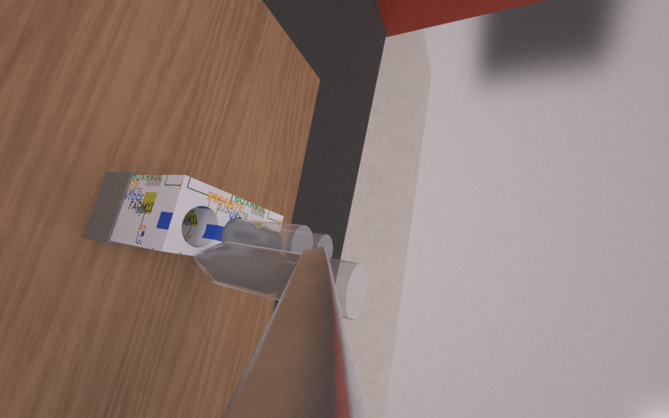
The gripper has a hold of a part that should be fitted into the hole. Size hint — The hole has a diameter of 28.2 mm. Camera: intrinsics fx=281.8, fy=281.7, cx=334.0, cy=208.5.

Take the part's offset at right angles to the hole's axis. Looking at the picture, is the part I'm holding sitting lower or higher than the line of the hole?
lower
